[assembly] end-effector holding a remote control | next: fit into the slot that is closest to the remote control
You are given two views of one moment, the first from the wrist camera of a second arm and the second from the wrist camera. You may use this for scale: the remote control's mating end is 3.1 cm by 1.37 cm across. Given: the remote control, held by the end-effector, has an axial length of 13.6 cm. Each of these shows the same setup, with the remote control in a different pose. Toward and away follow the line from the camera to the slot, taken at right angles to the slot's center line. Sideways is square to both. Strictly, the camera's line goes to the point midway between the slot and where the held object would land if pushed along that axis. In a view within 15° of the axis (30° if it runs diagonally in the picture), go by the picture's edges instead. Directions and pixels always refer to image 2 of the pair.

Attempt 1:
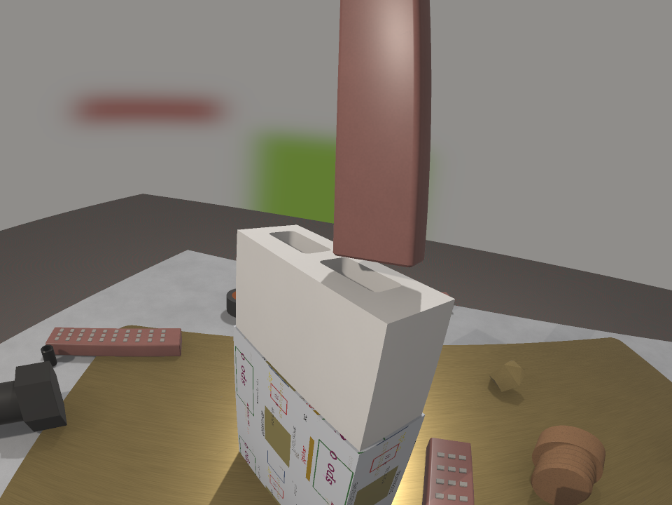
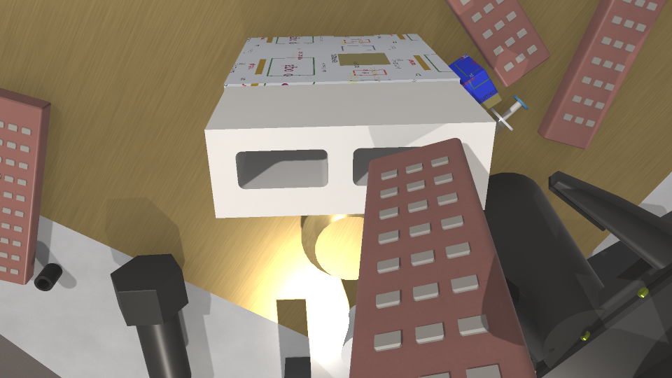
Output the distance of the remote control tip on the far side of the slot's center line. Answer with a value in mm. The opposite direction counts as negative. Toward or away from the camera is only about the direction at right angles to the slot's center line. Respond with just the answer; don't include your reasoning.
-0.7
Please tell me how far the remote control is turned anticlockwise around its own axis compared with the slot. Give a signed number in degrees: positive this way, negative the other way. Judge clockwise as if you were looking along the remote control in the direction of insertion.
18
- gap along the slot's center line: 7.1 mm

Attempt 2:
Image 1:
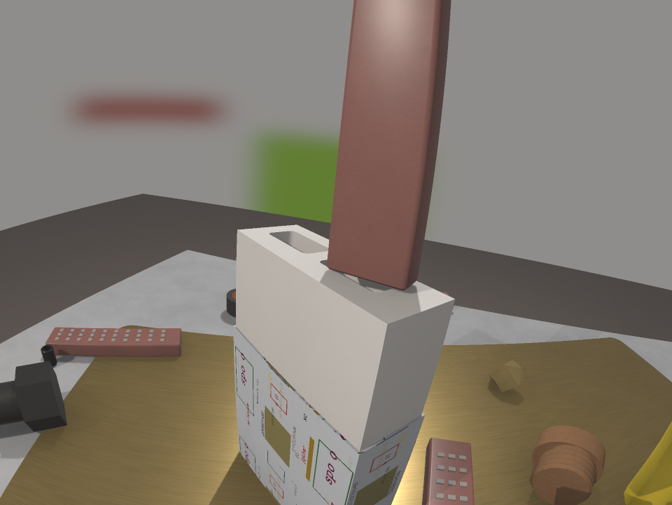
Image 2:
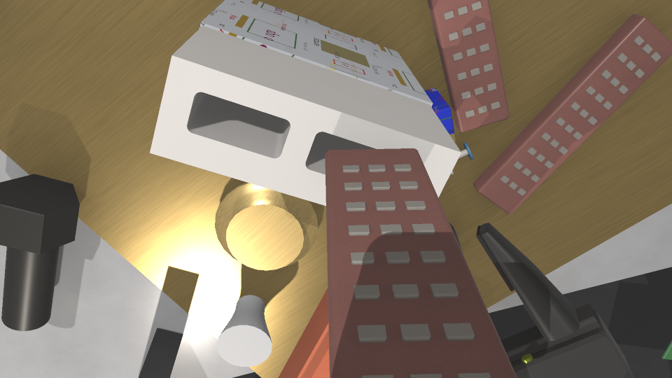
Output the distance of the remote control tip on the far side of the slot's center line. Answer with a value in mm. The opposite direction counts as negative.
2.2
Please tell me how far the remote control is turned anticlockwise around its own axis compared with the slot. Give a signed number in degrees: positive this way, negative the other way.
21
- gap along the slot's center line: 1.2 mm

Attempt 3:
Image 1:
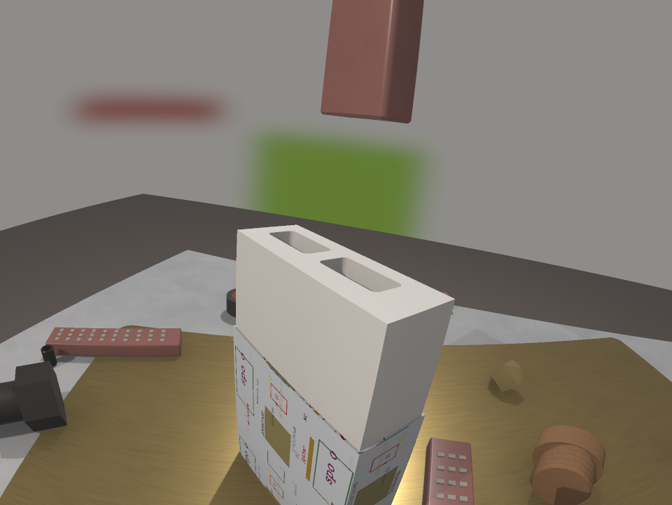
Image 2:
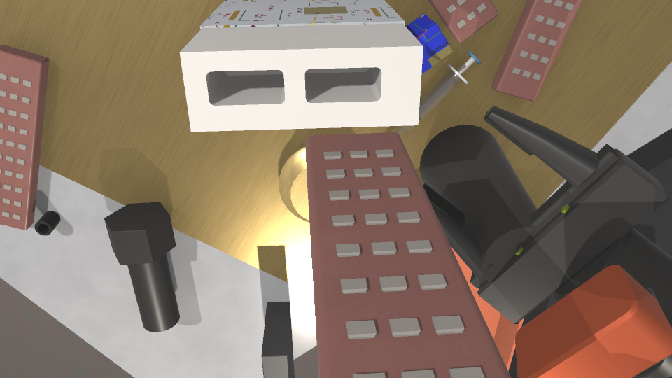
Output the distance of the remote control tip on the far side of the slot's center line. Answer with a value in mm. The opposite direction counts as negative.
6.8
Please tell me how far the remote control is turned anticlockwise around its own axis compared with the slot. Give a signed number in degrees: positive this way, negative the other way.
0
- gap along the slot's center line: 54.1 mm

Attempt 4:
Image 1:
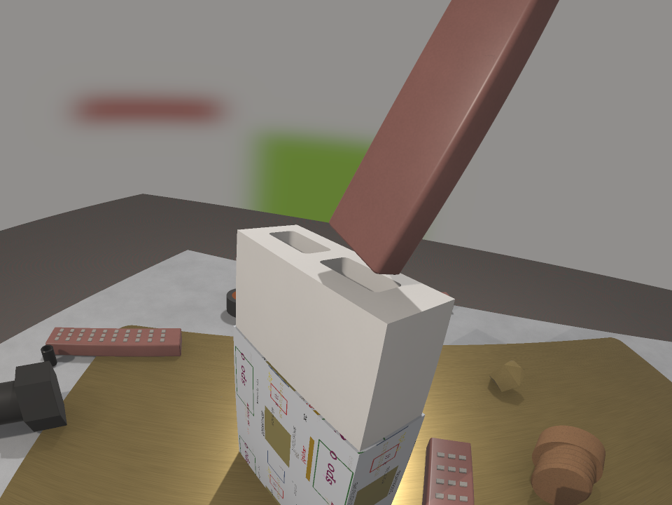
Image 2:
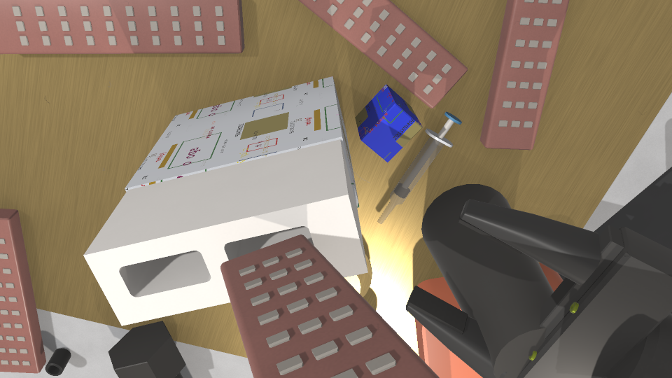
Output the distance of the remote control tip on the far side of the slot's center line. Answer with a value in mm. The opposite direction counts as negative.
-0.1
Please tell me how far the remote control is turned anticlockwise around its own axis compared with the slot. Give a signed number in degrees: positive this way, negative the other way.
0
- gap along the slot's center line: 9.2 mm
